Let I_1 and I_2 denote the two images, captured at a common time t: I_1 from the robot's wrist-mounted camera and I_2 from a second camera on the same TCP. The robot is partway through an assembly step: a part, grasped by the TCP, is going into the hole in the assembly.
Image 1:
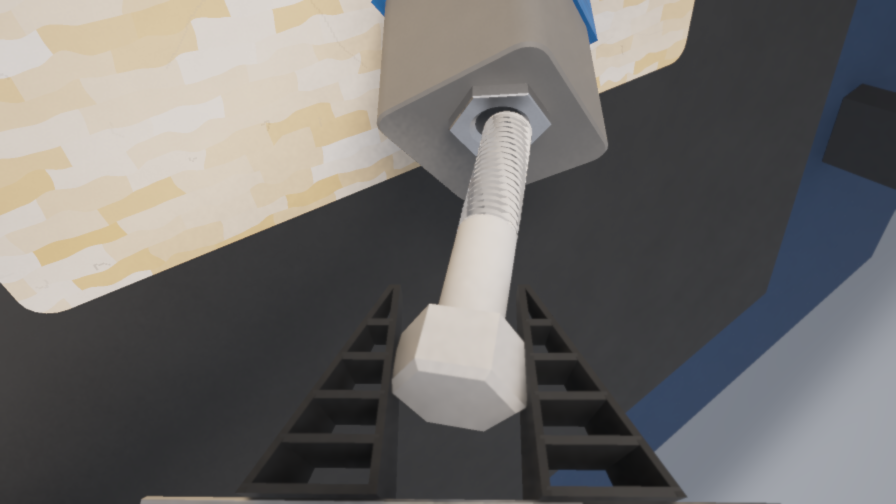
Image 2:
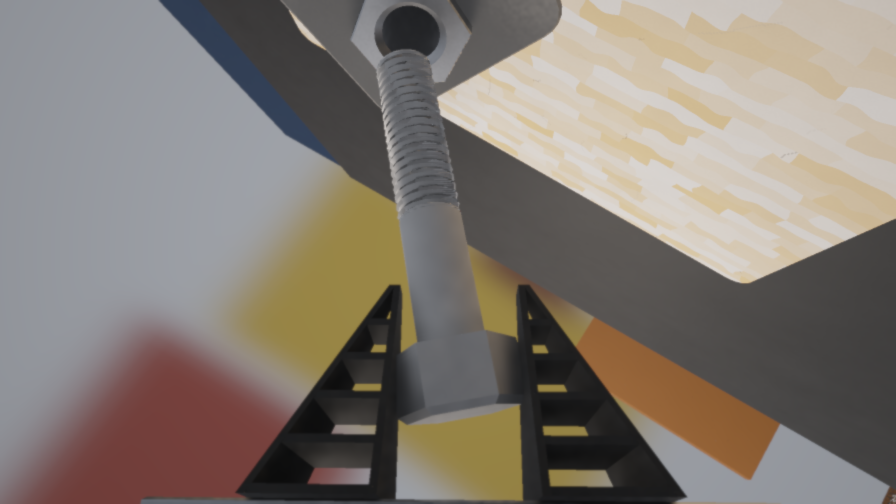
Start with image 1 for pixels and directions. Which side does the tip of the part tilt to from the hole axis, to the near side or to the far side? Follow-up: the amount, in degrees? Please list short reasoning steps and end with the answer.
If it were straight, the part would be seen about 50° from end-on
It's seen about 34° from end-on
Its back end leans 50 - 34 = 16° to the near side, so its tip points to the far side
=> Far side, 16°

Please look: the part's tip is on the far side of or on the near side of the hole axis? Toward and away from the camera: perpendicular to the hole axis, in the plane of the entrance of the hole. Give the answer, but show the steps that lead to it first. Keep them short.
Image 1: tip at (508, 131), hole at (499, 127)
Image 2: tip at (403, 68), hole at (410, 37)
Let g be the gap along the axis, d the offset away from image 1's camera, and s the offset to the right in image 1
s ≈ 2.6 mm
In image 1 it looks 1.5 mm out along the axis: 0.76 g + 0.65 d - 0.01 s = 1.5
In image 2 it looks 8.3 mm out along the axis: 0.51 g - 0.82 d + 0.27 s = 8.3
Solving: g = 6.5 mm, d = -5.2 mm
=> Near side

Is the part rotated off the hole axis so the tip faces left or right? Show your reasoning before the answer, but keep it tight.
Tip at (508, 131)
50 mm back along its center line: (485, 242)
If it were straight, that would be at (518, 272)
The difference has a component of 29.8 px left
At about 3.75 px/mm, that's 29.8 / 3.75 = 7.9 mm
Its back end leans asin(7.9 / 50) = 9° that way, so its tip points right
=> Right
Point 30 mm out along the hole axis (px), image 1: (504, 203)
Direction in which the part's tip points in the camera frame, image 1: [0.19, -0.72, 0.66]
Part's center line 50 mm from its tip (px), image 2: (431, 226)
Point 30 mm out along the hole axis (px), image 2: (401, 103)
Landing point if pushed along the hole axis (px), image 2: (405, 55)
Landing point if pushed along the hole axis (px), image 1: (506, 116)
